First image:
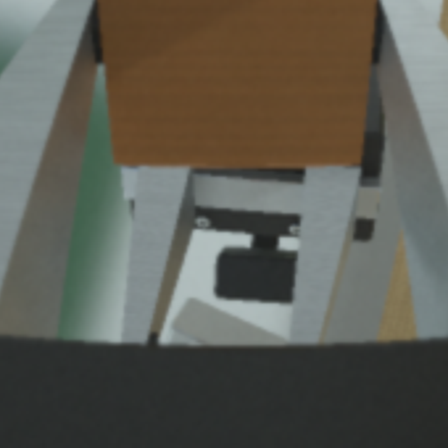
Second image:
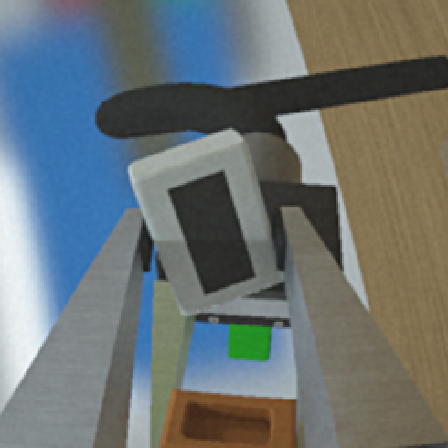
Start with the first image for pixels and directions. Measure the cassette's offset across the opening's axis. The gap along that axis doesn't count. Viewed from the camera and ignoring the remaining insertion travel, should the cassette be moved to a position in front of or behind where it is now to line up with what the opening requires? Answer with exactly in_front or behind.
behind

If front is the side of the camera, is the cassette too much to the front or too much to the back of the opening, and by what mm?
Too much to the front, 2 mm.

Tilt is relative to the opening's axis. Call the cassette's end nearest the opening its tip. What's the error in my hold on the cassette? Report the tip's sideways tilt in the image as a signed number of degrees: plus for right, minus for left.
16°

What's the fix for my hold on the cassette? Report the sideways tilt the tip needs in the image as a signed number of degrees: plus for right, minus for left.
-16°

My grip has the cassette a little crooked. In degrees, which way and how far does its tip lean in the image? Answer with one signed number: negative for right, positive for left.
-16°

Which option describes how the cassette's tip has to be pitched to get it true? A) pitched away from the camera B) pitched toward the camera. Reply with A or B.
B
